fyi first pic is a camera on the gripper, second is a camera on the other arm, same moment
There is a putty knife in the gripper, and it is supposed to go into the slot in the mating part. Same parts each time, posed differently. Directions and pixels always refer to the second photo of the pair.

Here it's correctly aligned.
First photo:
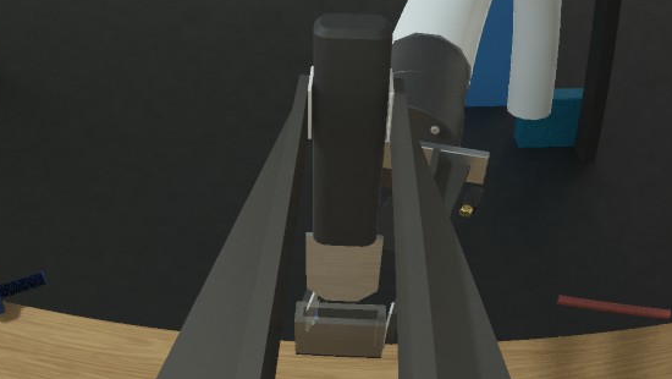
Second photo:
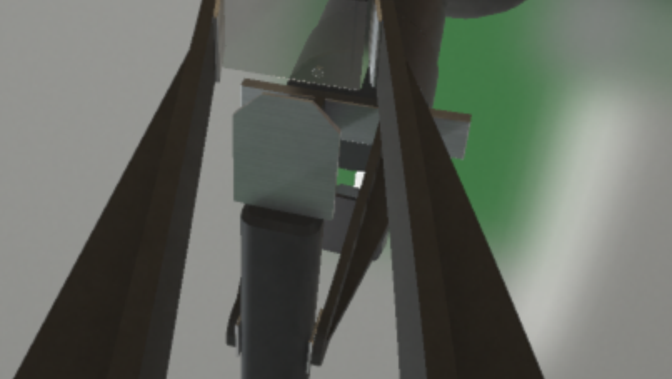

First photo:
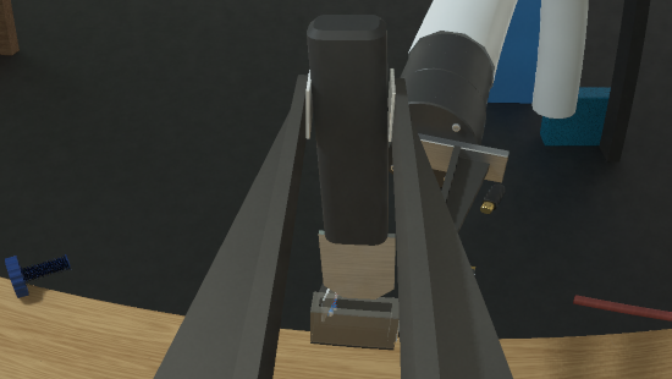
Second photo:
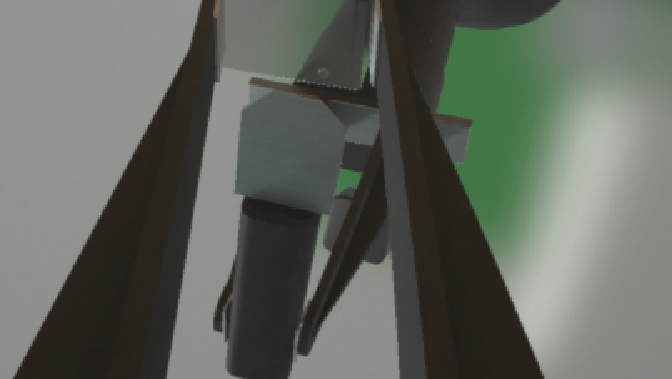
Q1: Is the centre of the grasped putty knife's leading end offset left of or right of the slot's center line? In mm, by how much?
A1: Right, 2.5 mm
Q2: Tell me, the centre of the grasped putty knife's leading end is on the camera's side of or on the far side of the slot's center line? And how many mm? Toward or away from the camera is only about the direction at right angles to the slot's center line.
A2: Far side, 5.0 mm
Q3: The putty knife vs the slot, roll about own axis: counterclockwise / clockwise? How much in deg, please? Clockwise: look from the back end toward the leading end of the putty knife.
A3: Clockwise, 1.5°
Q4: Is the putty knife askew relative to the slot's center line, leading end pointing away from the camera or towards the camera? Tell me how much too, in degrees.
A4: Towards, 1.2°
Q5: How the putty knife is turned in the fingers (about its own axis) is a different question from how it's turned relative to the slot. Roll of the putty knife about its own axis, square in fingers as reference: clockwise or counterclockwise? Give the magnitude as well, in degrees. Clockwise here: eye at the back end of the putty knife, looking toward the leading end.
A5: Clockwise, 4.6°
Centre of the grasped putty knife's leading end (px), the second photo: [297, 96]
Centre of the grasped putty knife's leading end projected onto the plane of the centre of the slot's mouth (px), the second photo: [298, 55]

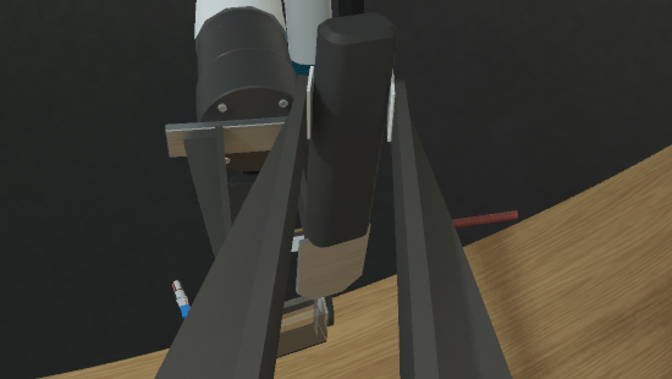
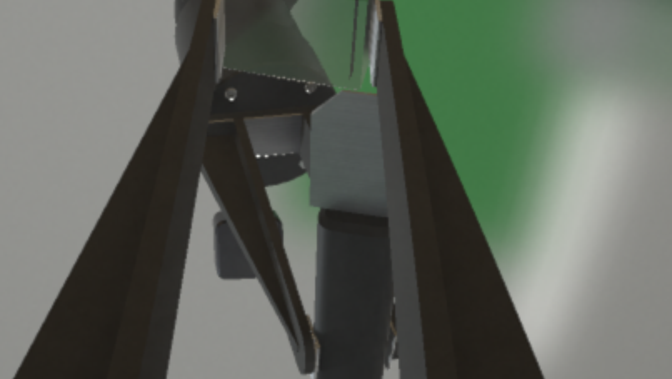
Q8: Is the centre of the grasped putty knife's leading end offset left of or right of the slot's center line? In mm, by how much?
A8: Right, 19.7 mm
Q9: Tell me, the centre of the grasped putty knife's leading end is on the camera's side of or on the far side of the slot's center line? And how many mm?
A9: Camera's side, 2.6 mm
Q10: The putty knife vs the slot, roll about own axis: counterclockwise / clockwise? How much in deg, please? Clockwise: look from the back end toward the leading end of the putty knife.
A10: Clockwise, 0.4°
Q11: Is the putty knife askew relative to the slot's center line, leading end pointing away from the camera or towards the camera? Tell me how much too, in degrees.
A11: Away, 1.5°
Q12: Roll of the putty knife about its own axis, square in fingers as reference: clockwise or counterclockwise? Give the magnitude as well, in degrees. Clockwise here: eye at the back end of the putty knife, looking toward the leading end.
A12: Counterclockwise, 27.2°
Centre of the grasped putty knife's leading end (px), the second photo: [368, 93]
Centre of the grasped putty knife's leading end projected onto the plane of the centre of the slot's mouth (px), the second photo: [369, 76]

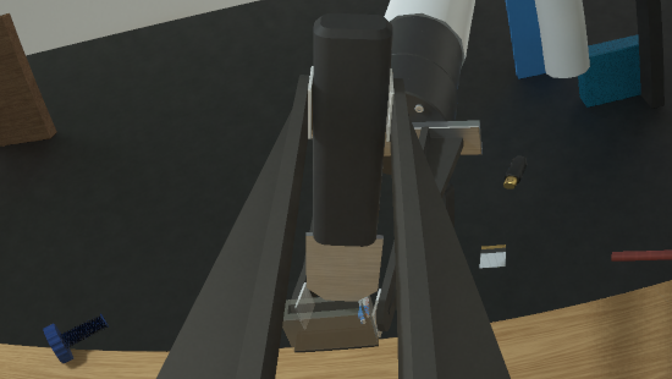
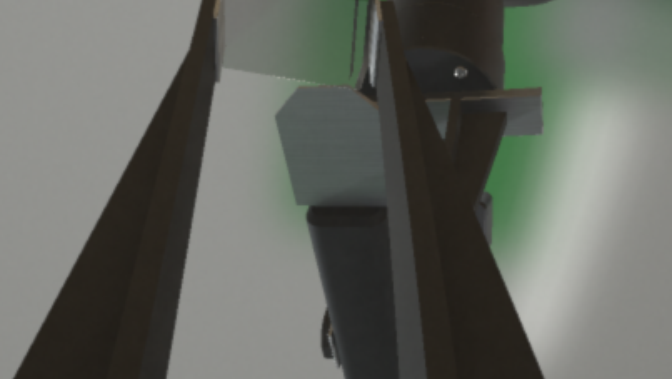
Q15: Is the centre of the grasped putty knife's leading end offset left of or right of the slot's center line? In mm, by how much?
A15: Right, 8.6 mm
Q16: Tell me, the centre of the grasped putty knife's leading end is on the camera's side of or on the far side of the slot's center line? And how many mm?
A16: Camera's side, 0.1 mm
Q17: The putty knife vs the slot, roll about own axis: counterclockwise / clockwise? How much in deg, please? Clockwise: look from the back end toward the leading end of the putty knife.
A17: 0.0°
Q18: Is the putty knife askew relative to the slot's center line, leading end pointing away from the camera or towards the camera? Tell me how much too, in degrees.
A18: Away, 2.9°
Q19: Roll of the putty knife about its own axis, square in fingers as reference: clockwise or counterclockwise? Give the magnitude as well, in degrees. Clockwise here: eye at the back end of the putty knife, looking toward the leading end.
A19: 0.0°
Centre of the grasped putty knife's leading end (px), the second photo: [322, 86]
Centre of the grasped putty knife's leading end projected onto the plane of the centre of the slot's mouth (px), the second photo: [323, 67]

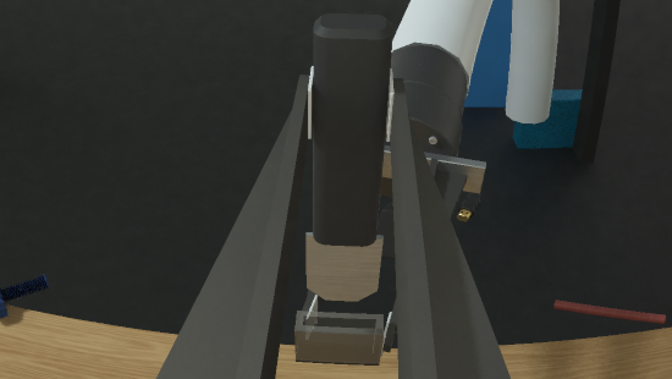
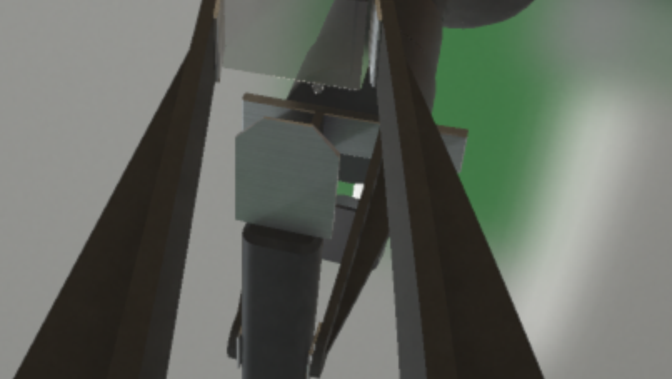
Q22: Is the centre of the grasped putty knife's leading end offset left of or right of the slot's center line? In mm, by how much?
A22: Right, 0.4 mm
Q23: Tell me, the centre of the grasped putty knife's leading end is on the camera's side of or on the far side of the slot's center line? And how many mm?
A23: Far side, 1.3 mm
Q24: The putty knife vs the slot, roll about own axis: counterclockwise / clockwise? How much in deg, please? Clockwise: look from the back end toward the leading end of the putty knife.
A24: 0.0°
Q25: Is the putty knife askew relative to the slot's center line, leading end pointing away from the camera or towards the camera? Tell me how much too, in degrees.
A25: Away, 0.1°
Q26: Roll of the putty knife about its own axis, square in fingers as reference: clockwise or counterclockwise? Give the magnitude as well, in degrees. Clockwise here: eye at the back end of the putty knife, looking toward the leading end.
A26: 0.0°
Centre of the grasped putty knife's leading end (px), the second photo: [288, 121]
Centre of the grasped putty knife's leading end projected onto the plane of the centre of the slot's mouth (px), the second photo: [290, 63]

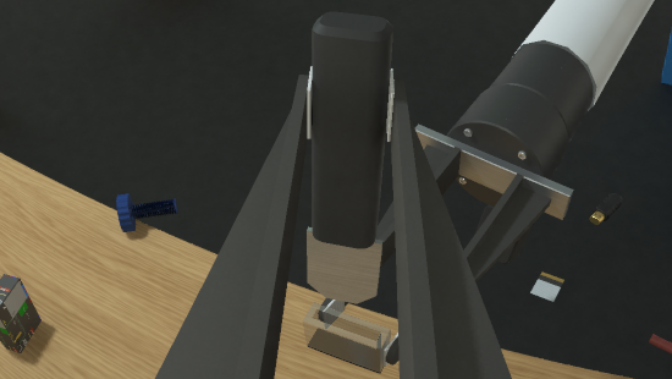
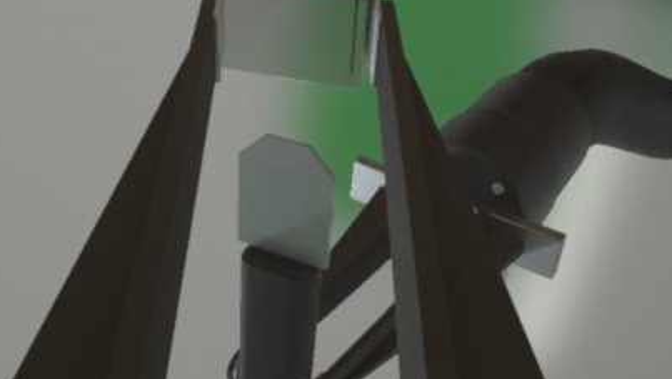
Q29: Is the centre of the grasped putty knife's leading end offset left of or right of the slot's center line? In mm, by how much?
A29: Right, 0.5 mm
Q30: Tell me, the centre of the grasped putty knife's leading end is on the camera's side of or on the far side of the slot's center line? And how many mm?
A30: Far side, 2.3 mm
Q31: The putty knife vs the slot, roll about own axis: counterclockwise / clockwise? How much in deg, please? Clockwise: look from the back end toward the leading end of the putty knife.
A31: Counterclockwise, 11.5°
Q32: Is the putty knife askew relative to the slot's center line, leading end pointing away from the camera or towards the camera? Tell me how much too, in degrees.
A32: Away, 7.4°
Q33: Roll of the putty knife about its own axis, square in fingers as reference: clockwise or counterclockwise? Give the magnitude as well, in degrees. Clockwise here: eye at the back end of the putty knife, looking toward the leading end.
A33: Clockwise, 11.3°
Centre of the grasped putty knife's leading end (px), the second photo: [287, 140]
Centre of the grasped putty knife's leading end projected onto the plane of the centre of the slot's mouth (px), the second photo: [290, 61]
